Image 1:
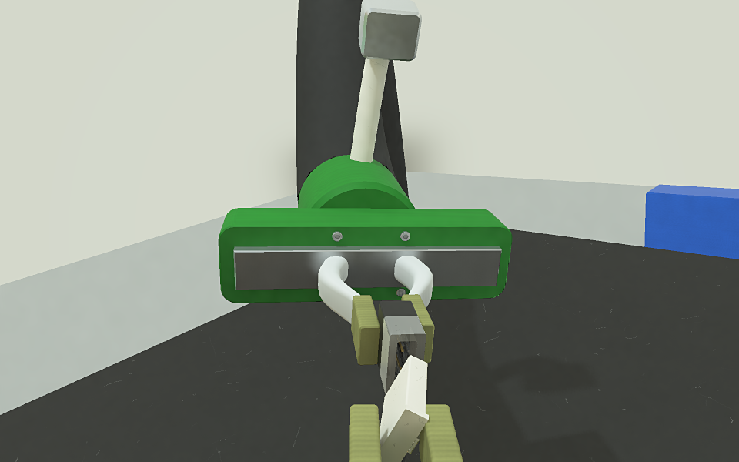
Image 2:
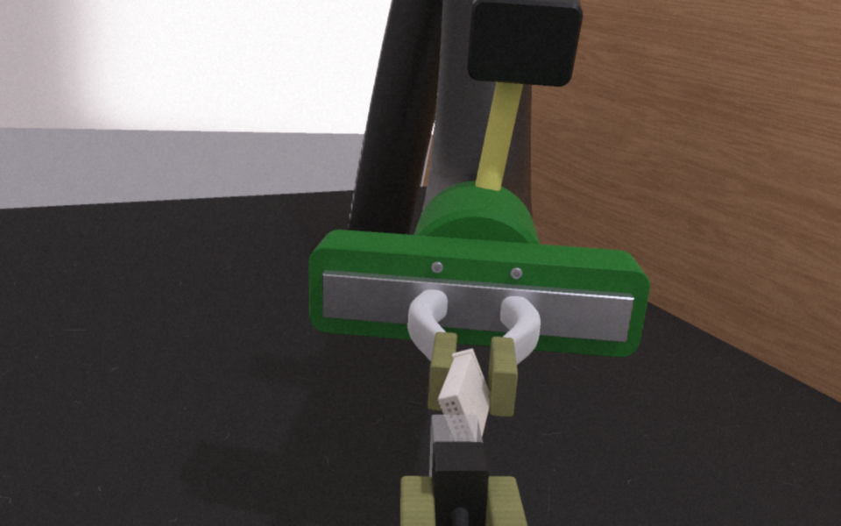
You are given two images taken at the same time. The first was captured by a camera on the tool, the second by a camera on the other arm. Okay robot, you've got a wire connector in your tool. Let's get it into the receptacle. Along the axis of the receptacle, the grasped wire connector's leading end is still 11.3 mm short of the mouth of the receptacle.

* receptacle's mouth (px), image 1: [405, 365]
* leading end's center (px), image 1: [405, 380]
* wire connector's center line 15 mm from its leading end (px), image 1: [403, 409]
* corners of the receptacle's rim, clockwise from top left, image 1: [397, 341], [417, 341], [413, 388], [393, 389]
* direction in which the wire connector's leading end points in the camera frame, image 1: [0.12, -0.33, 0.94]
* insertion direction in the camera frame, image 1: [-0.13, -0.35, 0.93]
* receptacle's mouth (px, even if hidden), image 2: [452, 454]
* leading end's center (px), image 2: [458, 424]
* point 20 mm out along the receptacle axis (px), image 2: [448, 414]
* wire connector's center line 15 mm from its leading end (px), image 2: [466, 398]
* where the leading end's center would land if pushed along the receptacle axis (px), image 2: [461, 447]
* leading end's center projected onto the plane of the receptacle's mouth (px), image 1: [399, 360]
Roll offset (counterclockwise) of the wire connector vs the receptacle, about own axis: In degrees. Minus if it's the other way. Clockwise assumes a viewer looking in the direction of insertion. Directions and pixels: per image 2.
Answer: -23
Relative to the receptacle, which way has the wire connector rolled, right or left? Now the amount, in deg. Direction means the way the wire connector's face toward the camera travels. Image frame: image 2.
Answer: left, 23°
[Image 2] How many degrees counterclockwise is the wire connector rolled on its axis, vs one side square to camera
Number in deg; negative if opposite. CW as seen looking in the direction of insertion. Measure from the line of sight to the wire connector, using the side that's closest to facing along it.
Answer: -36
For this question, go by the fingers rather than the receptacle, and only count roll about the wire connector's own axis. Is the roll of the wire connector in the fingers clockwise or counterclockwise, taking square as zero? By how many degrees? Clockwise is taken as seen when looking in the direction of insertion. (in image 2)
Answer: clockwise, 24°
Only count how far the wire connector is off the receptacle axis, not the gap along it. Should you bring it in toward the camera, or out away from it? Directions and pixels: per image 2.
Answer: Out away from it
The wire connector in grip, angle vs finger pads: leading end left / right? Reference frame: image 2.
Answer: left
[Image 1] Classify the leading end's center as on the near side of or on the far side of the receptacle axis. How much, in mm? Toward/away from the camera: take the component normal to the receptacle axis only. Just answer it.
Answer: near side, 2.9 mm
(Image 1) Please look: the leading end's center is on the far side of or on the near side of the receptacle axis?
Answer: near side
